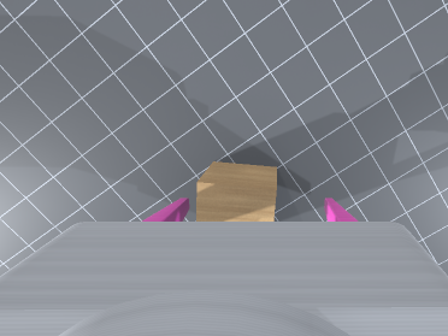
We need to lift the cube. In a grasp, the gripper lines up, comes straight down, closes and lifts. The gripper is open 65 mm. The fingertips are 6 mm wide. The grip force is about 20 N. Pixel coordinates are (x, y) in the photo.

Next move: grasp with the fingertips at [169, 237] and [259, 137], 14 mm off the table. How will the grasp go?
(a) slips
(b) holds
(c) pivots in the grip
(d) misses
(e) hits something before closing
a
